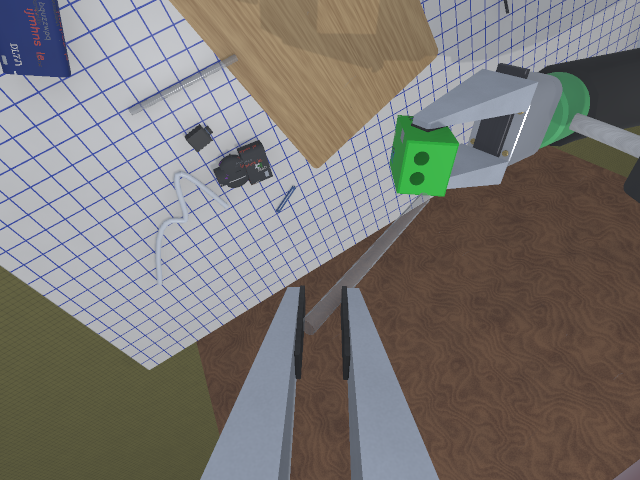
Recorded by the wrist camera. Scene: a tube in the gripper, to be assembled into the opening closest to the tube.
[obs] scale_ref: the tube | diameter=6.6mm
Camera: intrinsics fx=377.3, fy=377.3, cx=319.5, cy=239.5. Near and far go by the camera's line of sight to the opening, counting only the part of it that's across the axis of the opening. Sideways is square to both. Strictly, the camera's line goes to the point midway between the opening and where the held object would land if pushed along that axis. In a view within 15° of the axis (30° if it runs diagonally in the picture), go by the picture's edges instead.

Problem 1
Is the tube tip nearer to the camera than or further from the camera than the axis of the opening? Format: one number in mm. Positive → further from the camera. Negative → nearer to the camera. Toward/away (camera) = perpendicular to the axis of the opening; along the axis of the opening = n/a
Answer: 0.6

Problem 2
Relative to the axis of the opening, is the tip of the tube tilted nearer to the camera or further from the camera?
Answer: Further

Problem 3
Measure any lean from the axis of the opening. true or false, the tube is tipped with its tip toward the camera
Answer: false

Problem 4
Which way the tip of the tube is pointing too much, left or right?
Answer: It points too much to the right.

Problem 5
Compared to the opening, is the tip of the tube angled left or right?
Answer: Right.
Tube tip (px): [424, 197]
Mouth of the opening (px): [417, 178]
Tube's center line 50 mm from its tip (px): [387, 238]
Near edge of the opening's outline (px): [414, 172]
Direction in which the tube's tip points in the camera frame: [0.55, -0.47, 0.69]
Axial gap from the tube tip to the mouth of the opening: 23.0 mm
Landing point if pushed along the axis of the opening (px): [418, 179]
